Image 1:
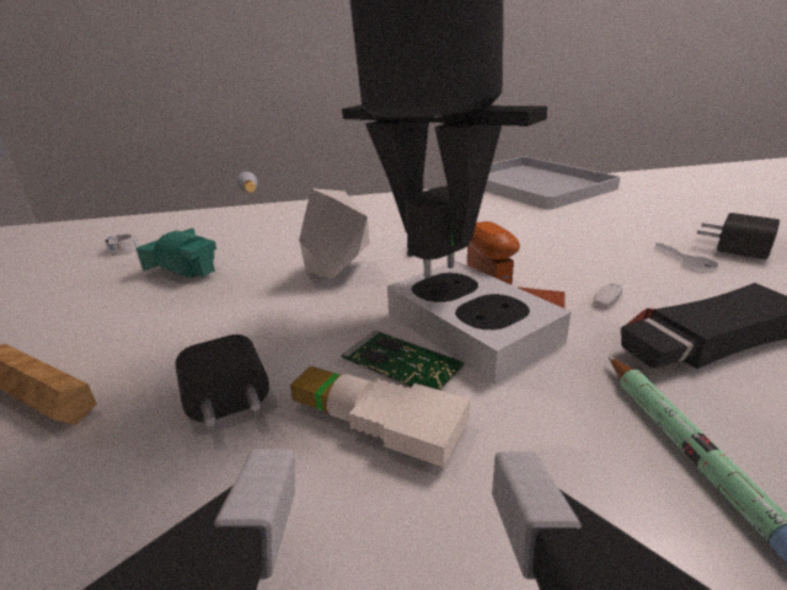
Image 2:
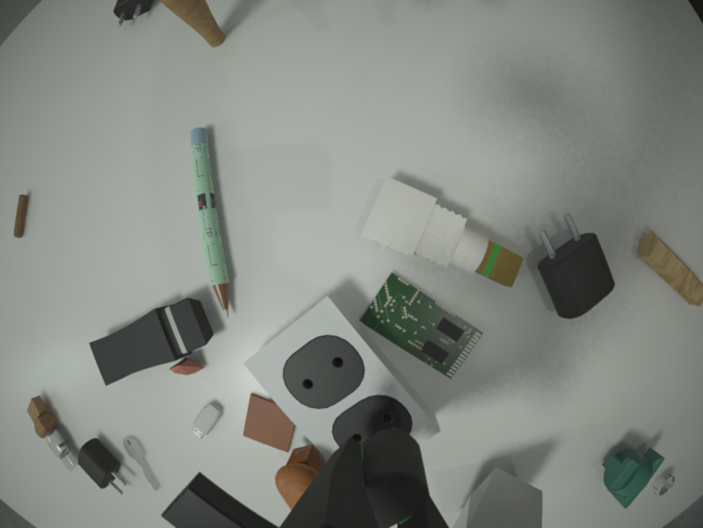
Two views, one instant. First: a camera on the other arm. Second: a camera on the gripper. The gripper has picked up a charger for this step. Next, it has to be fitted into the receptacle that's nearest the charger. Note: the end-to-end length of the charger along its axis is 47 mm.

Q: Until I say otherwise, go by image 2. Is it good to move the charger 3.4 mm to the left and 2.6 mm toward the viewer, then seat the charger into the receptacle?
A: No. Twist the charger 3° clockwise, as seen from its rear end. Then make that move, and slide it straight in.
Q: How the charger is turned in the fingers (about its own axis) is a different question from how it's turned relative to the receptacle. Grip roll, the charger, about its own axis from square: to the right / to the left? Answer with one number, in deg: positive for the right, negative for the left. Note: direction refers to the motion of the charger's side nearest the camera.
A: 8
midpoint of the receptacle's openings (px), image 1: (445, 286)
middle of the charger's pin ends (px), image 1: (439, 272)
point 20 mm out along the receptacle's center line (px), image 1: (445, 255)
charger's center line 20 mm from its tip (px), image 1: (438, 240)
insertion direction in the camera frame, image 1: [0.04, 0.88, 0.47]
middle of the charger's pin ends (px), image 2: (378, 442)
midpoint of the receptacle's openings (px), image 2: (371, 428)
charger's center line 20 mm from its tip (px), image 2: (378, 466)
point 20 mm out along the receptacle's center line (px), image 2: (370, 450)
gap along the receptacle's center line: 8.2 mm
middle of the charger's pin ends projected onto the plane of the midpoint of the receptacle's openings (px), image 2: (378, 433)
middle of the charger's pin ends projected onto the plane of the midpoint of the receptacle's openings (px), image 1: (439, 284)
